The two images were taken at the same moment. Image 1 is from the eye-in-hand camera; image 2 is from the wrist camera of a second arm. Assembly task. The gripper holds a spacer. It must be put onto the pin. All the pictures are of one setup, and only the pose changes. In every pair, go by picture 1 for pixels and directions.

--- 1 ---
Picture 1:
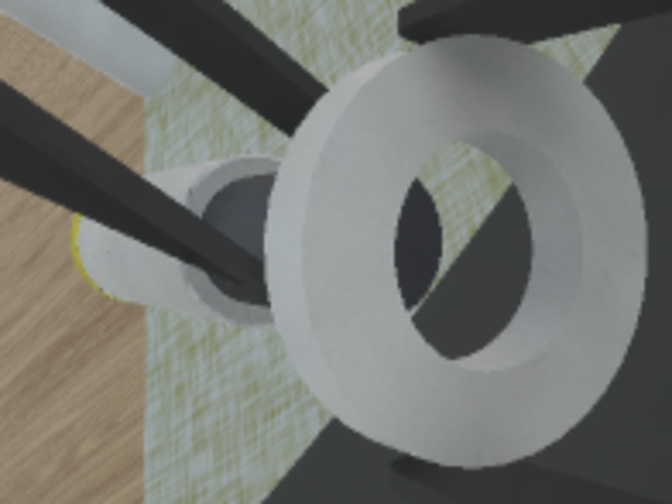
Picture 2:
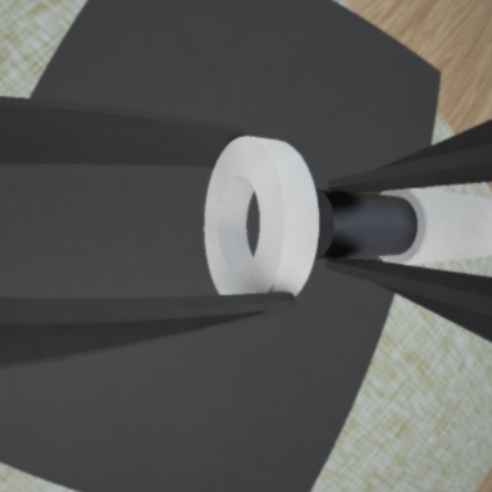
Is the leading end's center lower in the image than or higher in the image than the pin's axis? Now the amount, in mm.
0.9 mm lower
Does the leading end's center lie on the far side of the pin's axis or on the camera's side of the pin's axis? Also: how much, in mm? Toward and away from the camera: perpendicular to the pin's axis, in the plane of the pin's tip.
1.9 mm to the far side
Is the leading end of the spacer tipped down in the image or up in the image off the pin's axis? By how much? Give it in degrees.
0 degrees
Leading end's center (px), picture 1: [446, 250]
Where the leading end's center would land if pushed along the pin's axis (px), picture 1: [387, 249]

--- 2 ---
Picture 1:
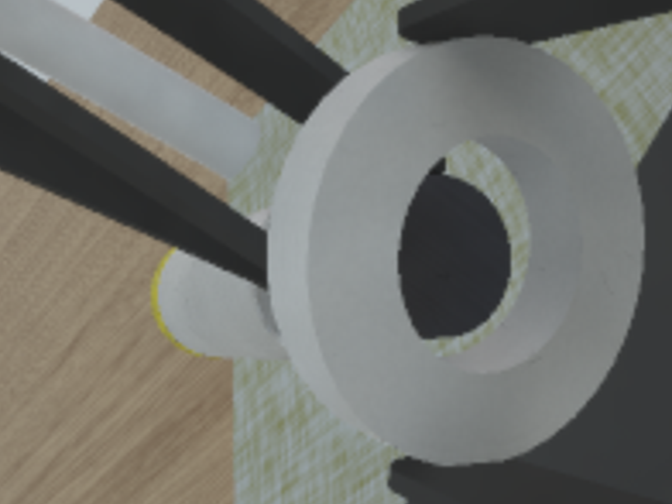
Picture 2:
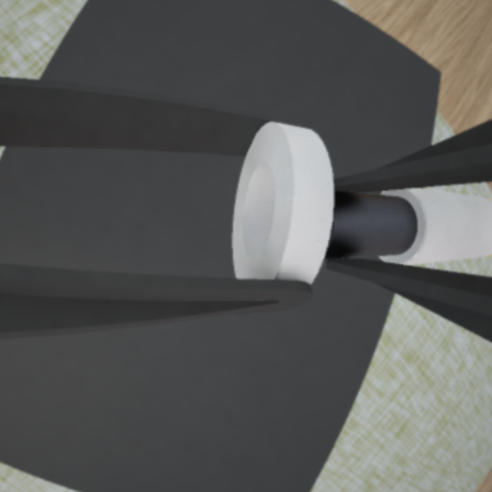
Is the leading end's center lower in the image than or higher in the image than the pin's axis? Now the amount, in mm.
0.9 mm higher
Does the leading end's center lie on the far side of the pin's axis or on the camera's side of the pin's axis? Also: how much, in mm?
4.9 mm to the camera's side
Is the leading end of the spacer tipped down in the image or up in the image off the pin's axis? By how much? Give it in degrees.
11 degrees up
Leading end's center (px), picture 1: [446, 247]
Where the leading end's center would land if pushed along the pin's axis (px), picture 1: [407, 254]

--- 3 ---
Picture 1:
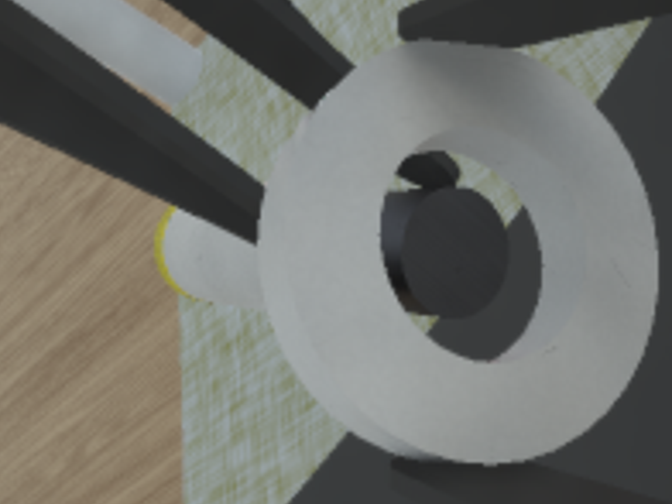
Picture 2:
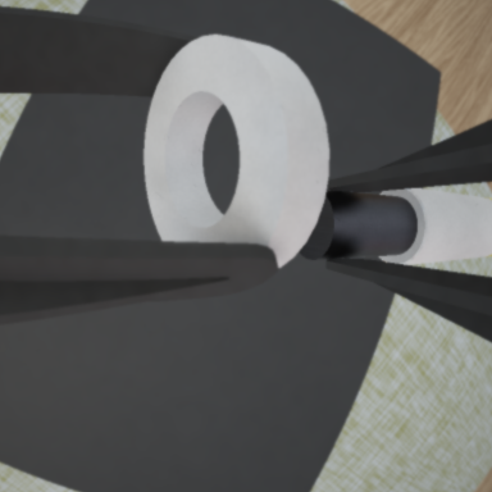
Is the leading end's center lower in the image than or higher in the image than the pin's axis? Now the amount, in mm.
0.8 mm lower
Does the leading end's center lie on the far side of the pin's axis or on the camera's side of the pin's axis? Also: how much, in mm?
24.6 mm to the camera's side
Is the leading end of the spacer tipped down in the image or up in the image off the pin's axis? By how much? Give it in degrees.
11 degrees down
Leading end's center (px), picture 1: [449, 258]
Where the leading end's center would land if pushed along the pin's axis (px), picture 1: [316, 253]

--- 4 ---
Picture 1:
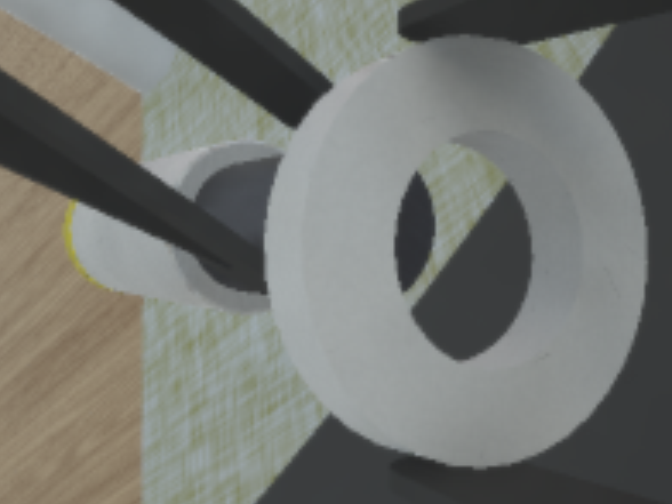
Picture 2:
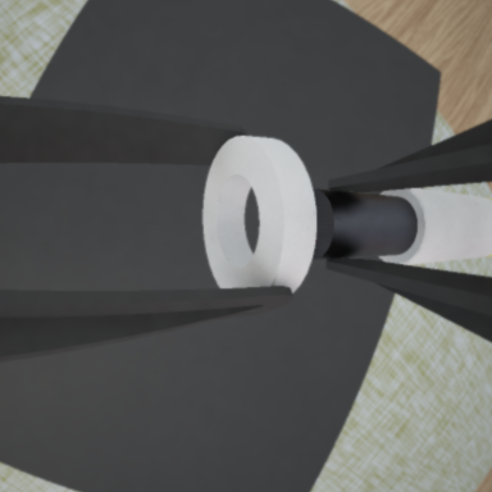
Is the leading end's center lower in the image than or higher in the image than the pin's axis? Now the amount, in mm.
3.3 mm lower
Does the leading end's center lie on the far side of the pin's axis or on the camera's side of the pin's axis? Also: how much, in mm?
3.8 mm to the far side
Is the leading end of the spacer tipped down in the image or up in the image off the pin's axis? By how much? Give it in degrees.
3 degrees down
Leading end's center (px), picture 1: [446, 252]
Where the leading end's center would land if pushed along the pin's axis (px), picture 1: [392, 251]

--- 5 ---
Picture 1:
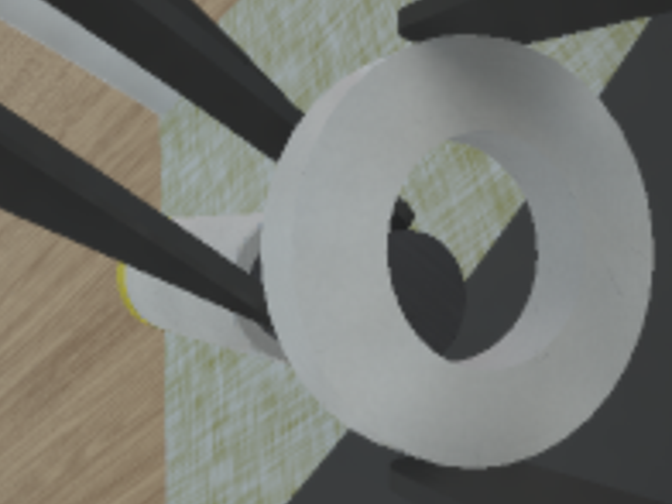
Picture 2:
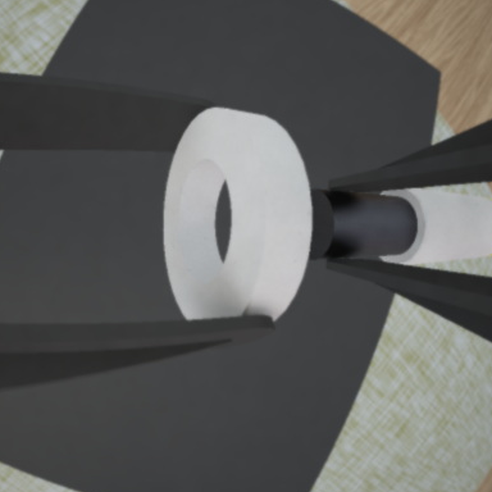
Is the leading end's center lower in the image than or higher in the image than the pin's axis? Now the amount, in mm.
6.5 mm higher
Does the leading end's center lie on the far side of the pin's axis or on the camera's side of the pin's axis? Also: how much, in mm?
13.8 mm to the camera's side
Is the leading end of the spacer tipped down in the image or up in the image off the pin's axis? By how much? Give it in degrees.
1 degree down
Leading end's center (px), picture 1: [448, 251]
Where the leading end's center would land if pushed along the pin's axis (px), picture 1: [328, 248]
